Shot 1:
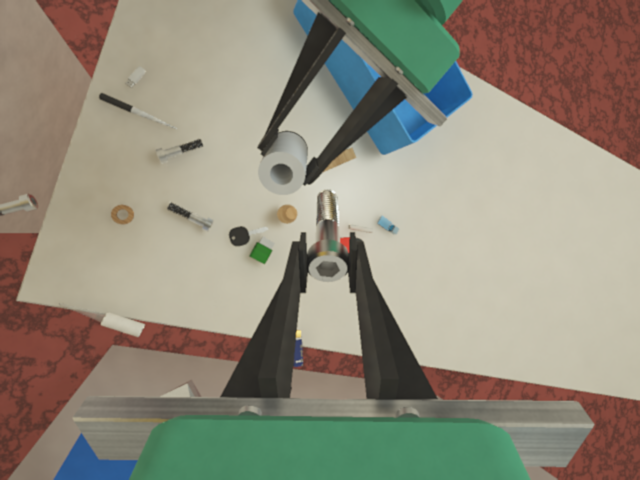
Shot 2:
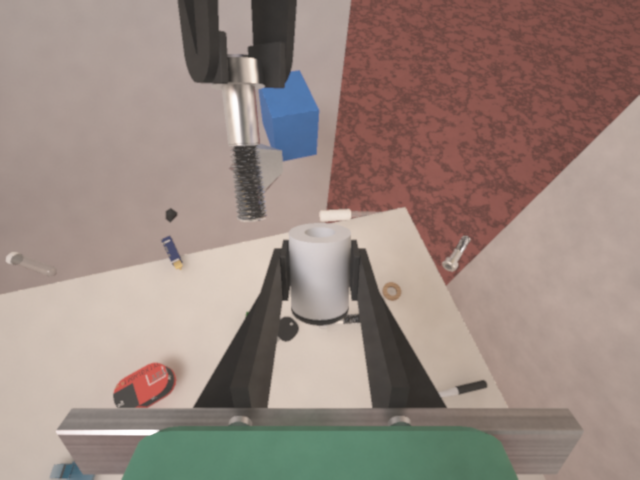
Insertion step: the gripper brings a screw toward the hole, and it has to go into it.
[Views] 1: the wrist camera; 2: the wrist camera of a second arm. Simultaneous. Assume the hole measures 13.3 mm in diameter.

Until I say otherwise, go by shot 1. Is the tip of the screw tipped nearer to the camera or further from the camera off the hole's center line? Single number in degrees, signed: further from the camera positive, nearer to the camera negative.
-3.6

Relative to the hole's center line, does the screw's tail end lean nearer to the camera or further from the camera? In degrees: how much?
further, 3.6 degrees

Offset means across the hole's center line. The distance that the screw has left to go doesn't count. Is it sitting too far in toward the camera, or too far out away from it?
Too far out away from it

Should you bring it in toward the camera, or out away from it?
In toward the camera

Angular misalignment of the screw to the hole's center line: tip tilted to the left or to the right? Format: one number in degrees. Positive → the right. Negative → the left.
-0.9

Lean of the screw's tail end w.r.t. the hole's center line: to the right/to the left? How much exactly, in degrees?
right, 0.9 degrees

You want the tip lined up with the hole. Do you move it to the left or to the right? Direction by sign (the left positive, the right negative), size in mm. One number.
+27

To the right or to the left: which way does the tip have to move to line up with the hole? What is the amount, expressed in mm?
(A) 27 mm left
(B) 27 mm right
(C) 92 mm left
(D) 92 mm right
A

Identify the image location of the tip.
(327, 197)

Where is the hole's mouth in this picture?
(281, 174)

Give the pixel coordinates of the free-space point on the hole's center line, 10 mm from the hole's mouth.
(279, 182)

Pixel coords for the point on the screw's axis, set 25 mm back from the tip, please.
(327, 224)

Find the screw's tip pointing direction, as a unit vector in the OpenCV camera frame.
[0.01, -0.62, 0.79]

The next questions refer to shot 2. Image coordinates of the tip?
(252, 218)

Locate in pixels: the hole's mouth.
(319, 232)

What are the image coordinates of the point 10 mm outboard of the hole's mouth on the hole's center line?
(319, 209)

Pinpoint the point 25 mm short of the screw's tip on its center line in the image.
(245, 153)

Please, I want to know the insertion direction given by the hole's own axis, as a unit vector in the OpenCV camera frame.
[0.00, 0.95, 0.32]

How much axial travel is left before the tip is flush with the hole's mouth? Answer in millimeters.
9 mm

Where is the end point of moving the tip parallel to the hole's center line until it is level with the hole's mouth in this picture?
(253, 238)

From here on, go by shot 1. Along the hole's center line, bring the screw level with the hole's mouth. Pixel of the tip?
(327, 190)

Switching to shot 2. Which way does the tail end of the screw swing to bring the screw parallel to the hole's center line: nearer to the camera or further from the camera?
nearer

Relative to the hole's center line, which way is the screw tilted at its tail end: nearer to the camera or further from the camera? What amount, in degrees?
further, 2.9 degrees
